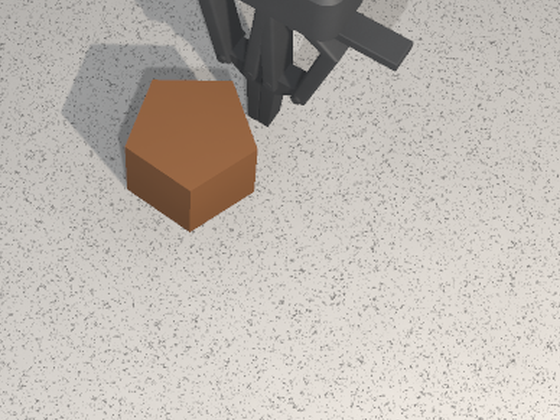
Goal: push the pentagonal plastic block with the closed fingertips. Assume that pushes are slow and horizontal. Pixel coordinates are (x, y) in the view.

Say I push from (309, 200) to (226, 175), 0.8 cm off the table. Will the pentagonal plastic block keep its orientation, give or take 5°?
Yes.
